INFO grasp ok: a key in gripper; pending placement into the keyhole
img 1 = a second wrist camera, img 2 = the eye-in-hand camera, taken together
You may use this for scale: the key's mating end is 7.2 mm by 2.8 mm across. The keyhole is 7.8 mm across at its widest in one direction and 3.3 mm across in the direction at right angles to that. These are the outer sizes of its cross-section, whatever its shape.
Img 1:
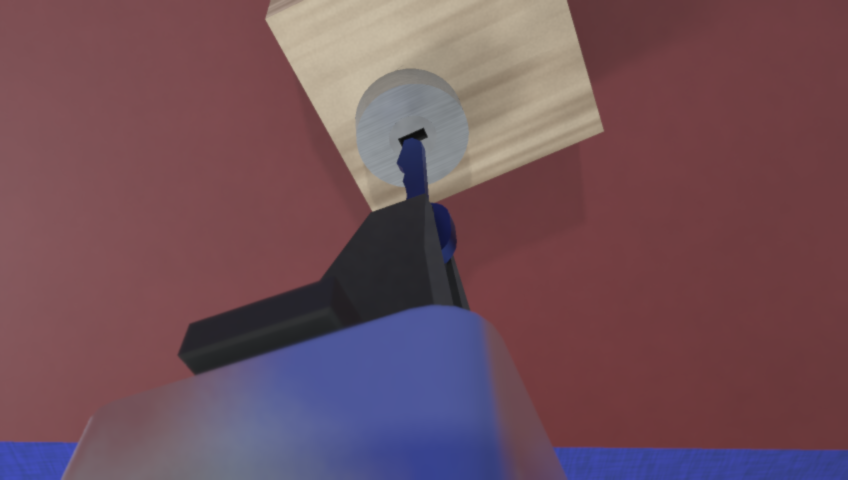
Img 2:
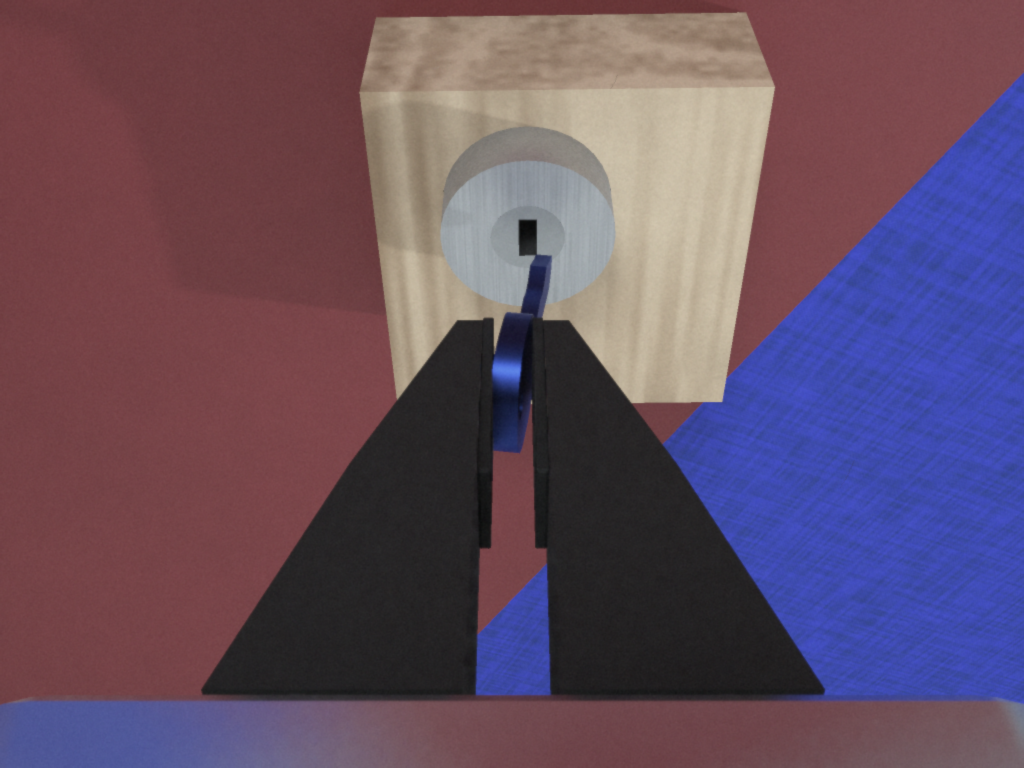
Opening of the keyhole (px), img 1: [413, 138]
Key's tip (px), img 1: [409, 143]
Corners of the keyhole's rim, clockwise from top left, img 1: [397, 138], [423, 127], [428, 137], [402, 148]
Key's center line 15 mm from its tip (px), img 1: [411, 179]
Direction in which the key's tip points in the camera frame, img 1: [-0.03, -0.71, 0.71]
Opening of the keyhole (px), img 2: [527, 237]
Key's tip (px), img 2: [543, 260]
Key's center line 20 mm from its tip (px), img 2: [528, 321]
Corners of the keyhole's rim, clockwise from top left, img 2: [518, 219], [537, 219], [537, 255], [518, 255]
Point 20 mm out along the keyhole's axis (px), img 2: [529, 307]
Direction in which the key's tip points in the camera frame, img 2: [0.14, -0.58, 0.80]
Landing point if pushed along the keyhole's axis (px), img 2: [542, 234]
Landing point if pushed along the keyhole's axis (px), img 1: [407, 130]
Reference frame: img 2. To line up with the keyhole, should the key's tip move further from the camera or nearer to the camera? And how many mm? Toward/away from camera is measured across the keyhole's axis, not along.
0.5 mm further
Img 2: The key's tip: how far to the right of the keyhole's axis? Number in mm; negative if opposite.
2.7
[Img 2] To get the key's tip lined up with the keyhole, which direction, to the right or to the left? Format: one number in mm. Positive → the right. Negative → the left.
-2.7
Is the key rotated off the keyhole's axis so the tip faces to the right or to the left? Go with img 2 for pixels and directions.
Right
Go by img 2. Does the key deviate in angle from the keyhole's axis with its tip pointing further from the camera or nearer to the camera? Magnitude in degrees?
8° further
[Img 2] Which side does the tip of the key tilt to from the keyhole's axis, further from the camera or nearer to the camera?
Further
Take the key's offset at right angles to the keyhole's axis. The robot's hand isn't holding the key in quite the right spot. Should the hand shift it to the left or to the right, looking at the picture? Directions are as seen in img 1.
It should shift it to the right.
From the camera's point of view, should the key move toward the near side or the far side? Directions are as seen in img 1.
Toward the far side.
